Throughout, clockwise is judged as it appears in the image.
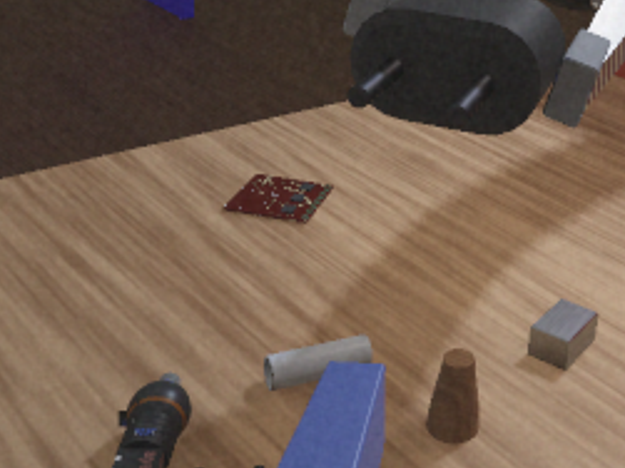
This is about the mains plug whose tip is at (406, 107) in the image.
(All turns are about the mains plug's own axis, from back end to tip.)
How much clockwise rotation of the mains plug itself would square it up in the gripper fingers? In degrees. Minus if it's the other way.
14
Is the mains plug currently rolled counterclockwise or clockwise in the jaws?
counterclockwise
